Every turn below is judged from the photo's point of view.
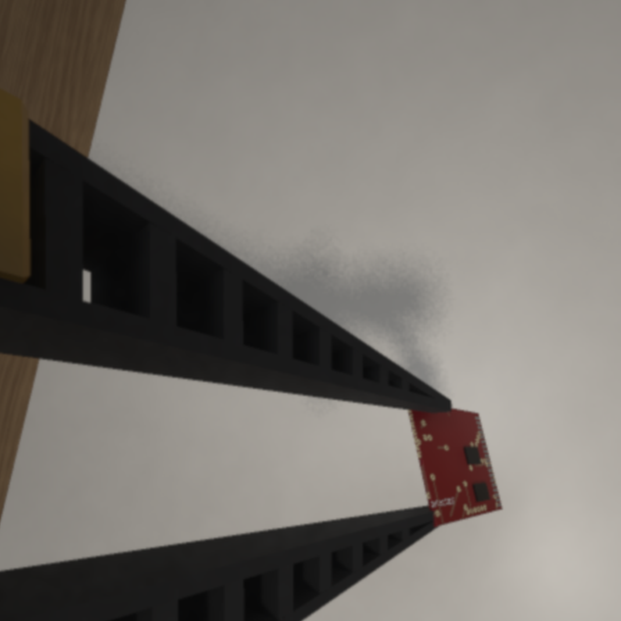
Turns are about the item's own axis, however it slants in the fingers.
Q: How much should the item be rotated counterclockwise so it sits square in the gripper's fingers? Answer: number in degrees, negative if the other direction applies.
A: -16.0

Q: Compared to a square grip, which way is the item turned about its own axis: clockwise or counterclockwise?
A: counterclockwise
